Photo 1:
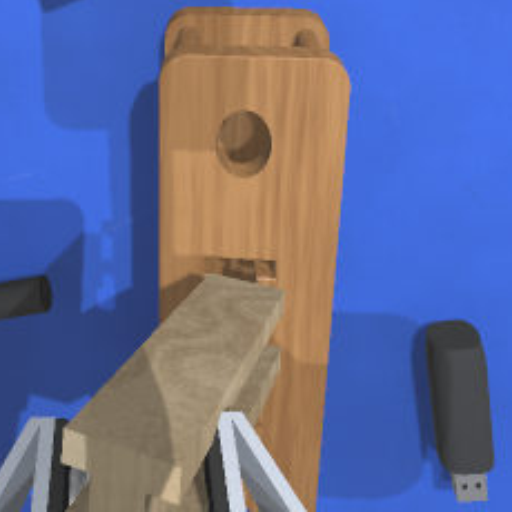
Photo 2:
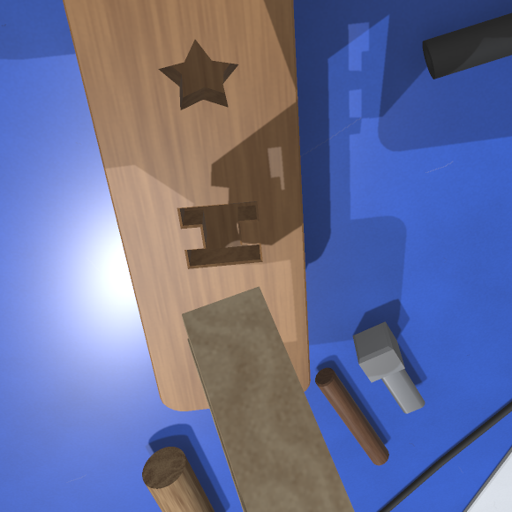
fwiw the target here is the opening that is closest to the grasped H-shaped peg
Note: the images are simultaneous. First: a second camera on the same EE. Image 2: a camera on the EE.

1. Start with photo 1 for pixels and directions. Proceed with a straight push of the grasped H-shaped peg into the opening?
Not yet. Swing the grasped H-shaped peg's rear end 16° to the right and 22° further from the camera, pivoting on its leading end. Shift the grasped H-shaped peg 0.7 mm to the left and 7.2 mm further from the camera. Then slide it straight in.
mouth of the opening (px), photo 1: (238,289)
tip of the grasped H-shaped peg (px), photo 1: (244,320)
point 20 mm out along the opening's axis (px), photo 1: (243,362)
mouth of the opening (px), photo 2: (221,236)
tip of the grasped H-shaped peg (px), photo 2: (223,317)
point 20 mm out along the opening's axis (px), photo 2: (219,301)
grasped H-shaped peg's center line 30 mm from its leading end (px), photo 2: (279,468)
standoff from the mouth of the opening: 16.9 mm
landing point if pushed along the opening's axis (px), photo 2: (224,262)
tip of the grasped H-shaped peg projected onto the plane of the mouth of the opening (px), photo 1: (239,262)
